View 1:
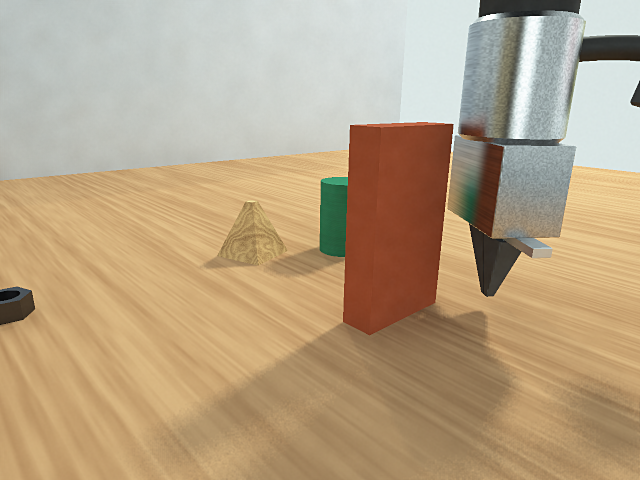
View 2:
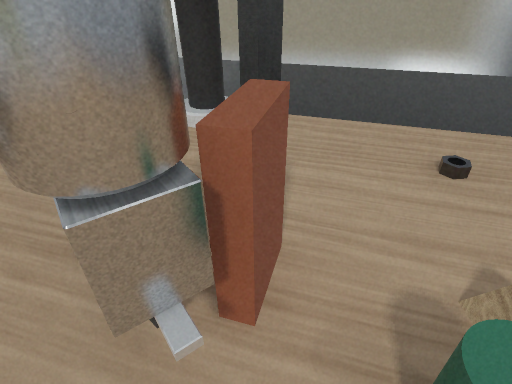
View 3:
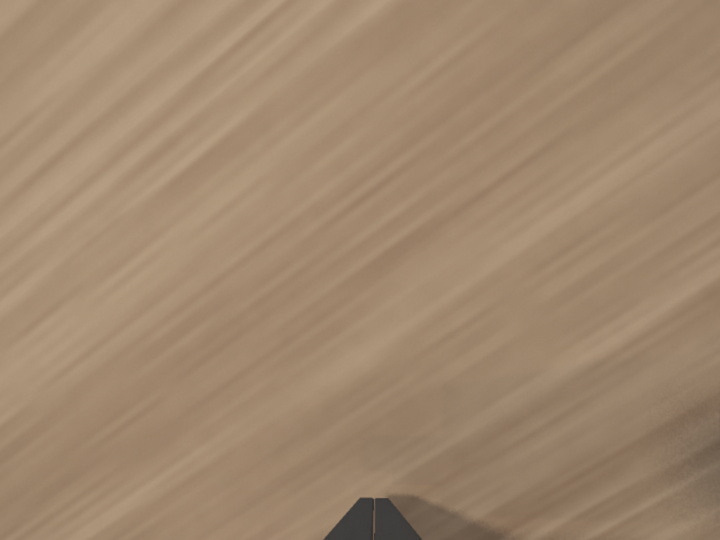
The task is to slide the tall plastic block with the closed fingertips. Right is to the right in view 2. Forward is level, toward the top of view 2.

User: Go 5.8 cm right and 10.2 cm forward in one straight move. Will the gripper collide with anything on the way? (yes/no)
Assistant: yes
